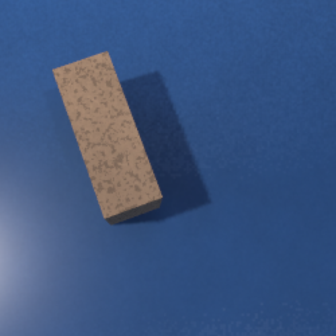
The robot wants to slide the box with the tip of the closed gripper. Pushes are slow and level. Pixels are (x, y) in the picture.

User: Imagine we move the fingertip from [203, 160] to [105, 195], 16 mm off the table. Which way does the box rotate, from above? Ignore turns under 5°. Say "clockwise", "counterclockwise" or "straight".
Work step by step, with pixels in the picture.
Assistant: In the picture, it goes mostly left.
The center of mass is at [109, 143].
The push's line passes below the center of mass.
Pushing left, below the center of mass, turns it clockwise.
Answer: clockwise
